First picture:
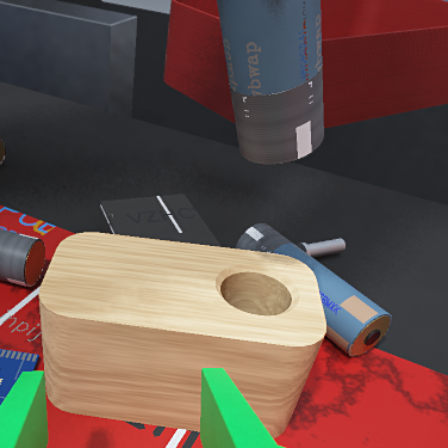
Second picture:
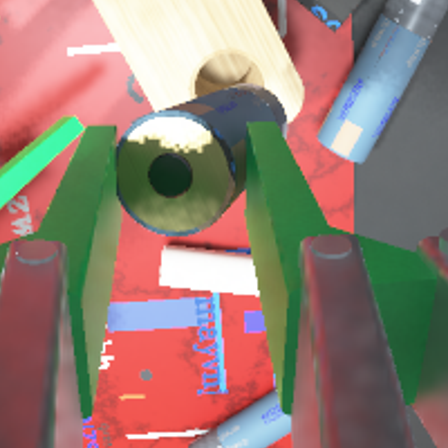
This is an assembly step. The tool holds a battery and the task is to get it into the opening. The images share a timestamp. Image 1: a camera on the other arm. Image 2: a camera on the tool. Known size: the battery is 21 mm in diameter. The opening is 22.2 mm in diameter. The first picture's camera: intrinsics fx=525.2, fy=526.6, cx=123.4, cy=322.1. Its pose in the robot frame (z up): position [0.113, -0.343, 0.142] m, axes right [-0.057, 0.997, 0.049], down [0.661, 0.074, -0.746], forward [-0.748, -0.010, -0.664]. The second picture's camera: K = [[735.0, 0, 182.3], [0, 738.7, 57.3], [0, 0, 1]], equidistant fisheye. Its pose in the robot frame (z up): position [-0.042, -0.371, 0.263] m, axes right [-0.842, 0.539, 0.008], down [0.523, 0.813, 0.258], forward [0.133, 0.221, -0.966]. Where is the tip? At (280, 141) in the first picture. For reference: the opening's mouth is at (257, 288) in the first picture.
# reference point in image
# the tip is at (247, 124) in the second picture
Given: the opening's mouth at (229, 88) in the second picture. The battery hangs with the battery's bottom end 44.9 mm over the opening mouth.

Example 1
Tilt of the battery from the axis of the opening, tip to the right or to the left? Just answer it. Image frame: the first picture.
right
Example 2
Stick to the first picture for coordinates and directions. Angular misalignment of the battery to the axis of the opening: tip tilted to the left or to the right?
right
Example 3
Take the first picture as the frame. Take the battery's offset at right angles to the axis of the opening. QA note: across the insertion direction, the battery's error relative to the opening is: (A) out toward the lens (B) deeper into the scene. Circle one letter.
B
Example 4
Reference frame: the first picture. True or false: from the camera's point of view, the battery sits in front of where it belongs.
False
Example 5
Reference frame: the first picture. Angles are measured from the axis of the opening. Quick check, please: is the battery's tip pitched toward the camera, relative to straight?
No
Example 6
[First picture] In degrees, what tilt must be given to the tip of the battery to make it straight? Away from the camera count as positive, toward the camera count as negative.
-11°
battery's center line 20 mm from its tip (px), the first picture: (273, 64)
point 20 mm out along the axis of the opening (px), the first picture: (272, 232)
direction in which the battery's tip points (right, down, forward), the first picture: [0.29, 0.66, 0.70]
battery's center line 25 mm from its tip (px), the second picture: (227, 137)
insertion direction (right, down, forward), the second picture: [-0.01, -0.26, 0.97]
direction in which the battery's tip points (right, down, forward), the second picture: [0.26, -0.03, 0.97]
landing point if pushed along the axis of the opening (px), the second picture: (233, 74)
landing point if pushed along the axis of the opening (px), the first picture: (245, 280)
